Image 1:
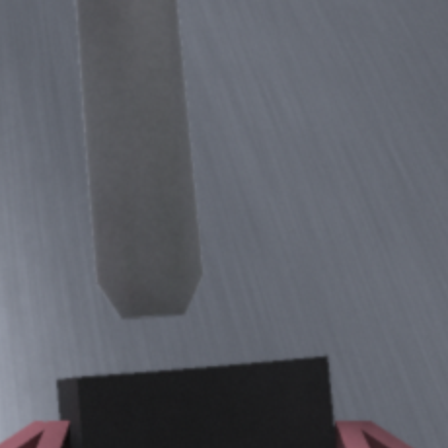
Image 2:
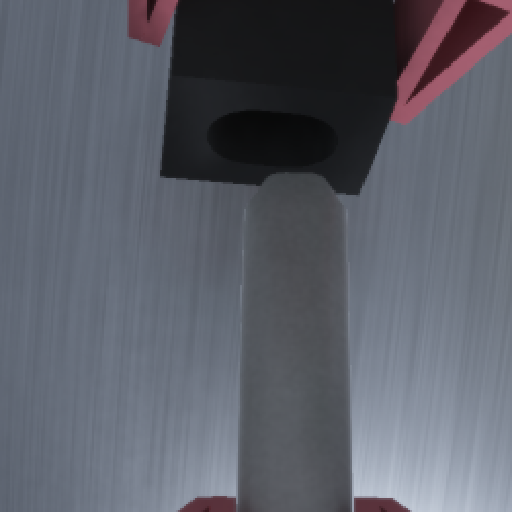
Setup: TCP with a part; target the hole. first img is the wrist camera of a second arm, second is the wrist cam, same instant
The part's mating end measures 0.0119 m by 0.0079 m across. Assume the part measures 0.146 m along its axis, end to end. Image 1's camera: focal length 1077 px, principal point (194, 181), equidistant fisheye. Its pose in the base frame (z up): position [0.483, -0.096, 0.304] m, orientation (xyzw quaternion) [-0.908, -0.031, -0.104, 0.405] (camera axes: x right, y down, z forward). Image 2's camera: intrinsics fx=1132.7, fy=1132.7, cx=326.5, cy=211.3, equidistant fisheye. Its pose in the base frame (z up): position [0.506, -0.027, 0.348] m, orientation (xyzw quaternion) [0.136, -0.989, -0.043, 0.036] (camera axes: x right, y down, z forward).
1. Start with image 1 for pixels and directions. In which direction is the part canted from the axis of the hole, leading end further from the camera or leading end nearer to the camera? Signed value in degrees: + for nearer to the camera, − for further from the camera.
0.4
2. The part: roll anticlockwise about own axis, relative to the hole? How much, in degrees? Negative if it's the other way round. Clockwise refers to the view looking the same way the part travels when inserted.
8.4
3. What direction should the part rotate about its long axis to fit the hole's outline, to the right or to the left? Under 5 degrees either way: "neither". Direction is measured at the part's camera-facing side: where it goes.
left
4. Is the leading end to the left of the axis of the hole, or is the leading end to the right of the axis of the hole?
left
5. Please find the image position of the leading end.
(153, 316)
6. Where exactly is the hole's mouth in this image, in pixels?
(183, 369)
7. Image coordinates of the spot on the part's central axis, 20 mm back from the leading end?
(137, 136)
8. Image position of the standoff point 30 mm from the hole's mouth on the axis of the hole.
(160, 100)
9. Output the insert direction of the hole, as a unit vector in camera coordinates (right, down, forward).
[0.09, 0.98, -0.18]
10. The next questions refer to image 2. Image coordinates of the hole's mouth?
(272, 139)
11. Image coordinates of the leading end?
(295, 183)
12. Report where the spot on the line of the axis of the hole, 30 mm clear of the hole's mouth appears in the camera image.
(267, 375)
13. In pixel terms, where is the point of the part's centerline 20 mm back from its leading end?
(294, 342)
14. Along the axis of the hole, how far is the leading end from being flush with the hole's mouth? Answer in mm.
5.9 mm
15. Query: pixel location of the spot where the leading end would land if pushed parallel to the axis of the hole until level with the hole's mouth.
(296, 140)
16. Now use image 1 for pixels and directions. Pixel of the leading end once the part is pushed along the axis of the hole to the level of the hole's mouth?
(158, 371)
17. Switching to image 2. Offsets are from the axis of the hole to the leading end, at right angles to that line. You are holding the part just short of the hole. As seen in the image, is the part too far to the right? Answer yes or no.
Yes
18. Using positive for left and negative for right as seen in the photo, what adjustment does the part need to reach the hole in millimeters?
+2.8 mm
